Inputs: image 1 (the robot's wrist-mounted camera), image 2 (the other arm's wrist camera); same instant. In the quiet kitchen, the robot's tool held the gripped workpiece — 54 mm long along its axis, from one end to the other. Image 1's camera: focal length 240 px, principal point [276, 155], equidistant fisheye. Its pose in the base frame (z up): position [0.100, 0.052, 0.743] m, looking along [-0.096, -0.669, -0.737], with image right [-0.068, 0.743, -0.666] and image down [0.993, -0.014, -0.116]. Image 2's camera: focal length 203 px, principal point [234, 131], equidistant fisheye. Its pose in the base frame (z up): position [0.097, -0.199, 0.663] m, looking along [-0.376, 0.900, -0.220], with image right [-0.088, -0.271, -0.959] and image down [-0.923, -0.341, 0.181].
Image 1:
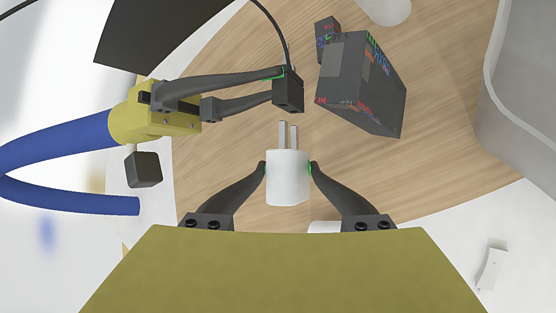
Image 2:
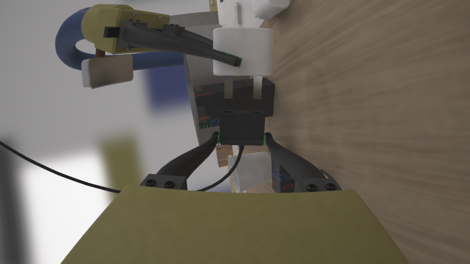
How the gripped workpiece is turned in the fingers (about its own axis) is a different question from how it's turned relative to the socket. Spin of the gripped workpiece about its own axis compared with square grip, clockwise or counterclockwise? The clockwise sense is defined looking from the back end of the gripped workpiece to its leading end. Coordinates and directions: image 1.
Counterclockwise

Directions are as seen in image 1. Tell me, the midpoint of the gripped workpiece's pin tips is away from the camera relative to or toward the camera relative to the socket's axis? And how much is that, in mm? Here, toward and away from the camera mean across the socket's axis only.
0.3 mm away

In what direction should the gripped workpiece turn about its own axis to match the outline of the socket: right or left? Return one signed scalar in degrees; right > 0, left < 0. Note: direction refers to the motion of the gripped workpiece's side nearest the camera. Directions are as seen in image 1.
0
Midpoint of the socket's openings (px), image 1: [289, 108]
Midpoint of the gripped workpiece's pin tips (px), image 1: [289, 123]
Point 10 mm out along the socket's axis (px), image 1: [289, 122]
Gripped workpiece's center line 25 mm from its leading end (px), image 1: [289, 159]
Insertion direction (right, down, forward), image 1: [0.00, -1.00, 0.03]
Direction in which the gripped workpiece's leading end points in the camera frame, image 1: [0.00, -1.00, 0.03]
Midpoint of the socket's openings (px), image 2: [242, 111]
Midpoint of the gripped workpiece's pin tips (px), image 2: [242, 98]
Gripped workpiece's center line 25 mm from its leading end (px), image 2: [243, 66]
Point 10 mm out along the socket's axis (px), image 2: [242, 99]
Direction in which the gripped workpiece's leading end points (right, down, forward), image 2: [0.00, 0.94, 0.35]
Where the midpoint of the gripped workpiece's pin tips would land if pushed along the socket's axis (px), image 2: [242, 111]
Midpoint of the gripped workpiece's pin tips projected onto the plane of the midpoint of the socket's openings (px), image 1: [289, 108]
